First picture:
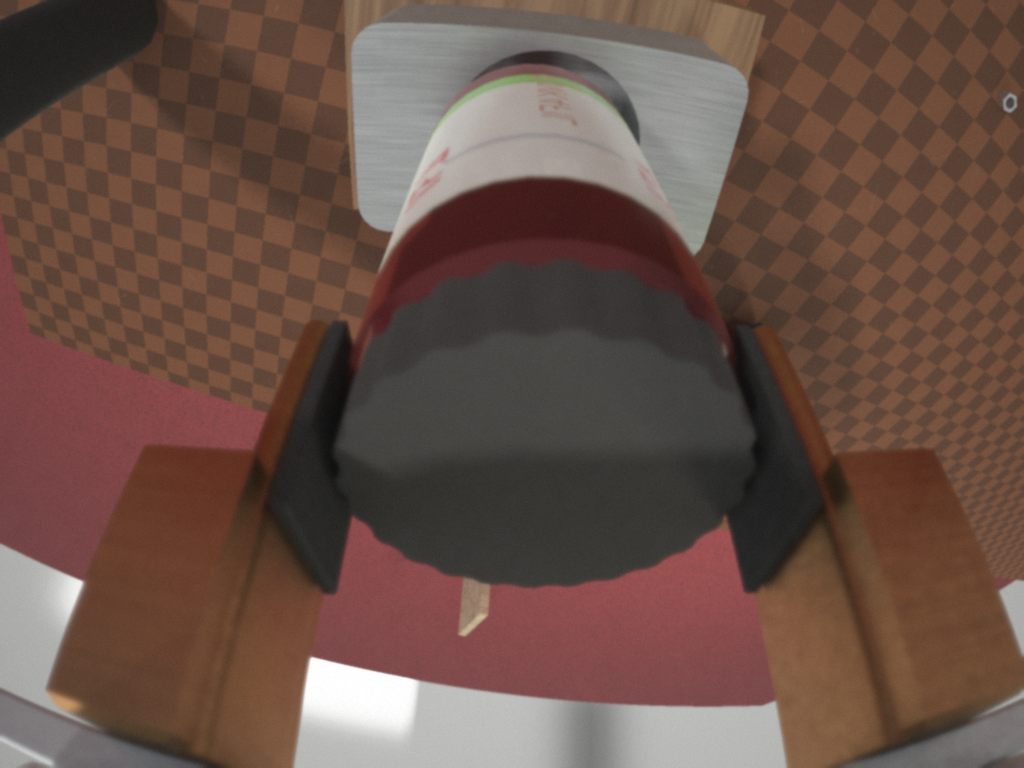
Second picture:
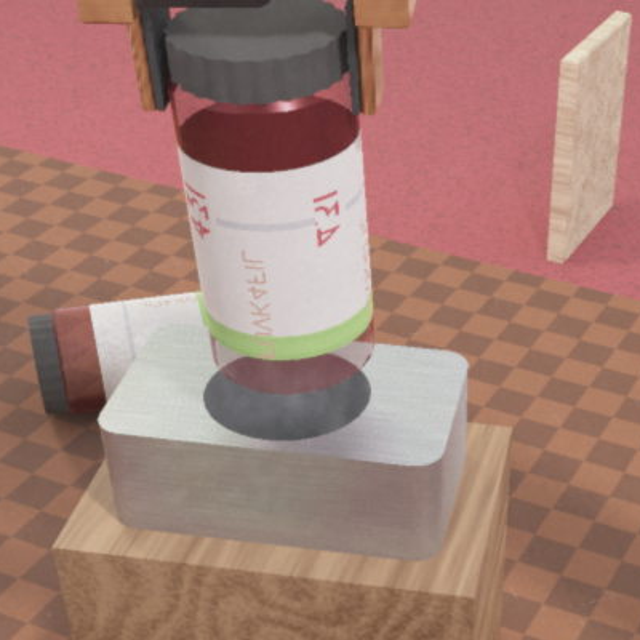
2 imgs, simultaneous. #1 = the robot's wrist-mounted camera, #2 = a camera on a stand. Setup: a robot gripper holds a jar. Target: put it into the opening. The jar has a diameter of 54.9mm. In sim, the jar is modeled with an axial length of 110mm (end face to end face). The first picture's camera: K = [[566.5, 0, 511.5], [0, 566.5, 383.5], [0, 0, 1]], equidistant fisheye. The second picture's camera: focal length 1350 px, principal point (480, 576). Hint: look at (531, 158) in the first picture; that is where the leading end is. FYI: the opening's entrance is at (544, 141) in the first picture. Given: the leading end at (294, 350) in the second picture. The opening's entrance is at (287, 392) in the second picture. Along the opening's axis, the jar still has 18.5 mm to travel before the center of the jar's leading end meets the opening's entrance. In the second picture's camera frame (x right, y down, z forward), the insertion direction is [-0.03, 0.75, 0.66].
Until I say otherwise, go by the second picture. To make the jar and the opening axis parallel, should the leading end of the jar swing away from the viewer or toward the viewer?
toward

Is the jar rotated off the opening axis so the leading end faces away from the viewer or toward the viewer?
away

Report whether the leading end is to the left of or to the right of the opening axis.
right

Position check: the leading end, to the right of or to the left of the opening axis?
right

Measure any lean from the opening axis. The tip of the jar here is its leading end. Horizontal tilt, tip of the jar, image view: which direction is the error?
Right

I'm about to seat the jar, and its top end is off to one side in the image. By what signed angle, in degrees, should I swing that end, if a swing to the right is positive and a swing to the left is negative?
2°

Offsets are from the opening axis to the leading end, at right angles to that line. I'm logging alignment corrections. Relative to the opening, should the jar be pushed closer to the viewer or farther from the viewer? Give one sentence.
It should be pushed farther from the viewer.

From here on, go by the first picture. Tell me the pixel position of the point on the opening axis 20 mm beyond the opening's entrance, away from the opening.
(545, 167)

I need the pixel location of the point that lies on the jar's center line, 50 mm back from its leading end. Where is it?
(536, 246)

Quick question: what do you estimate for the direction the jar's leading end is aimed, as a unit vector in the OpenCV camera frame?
[0.01, -0.69, 0.72]

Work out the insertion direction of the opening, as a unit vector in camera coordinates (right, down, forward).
[0.04, -0.72, 0.70]

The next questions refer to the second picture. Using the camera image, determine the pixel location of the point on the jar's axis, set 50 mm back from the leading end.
(278, 216)

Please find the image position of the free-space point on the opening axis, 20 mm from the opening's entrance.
(284, 342)

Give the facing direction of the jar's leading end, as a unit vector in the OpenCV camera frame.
[0.01, 0.73, 0.68]

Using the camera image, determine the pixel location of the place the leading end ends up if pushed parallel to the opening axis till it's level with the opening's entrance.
(297, 396)

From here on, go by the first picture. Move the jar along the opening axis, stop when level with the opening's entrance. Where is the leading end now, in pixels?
(532, 135)
